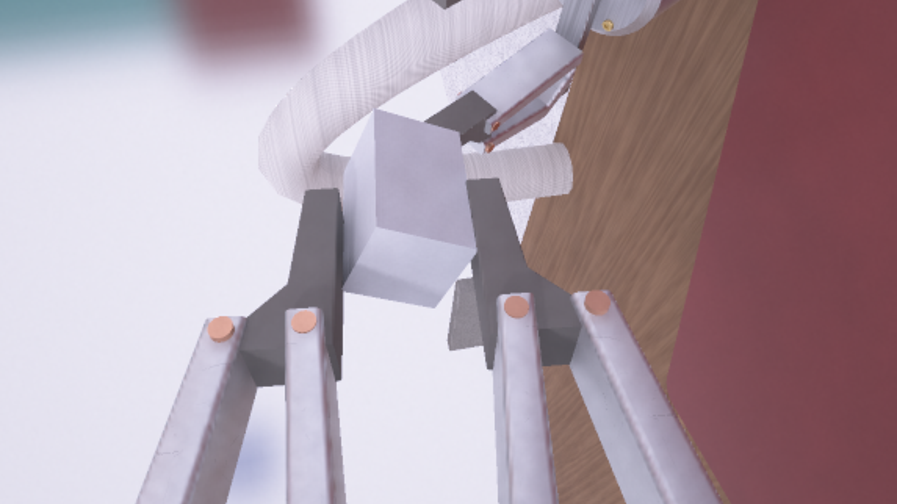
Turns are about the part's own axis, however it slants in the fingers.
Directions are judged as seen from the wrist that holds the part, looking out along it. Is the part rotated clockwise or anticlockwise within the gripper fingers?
Clockwise
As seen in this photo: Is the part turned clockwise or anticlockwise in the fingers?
Clockwise
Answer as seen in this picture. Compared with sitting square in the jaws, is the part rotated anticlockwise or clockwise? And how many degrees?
24 deg clockwise
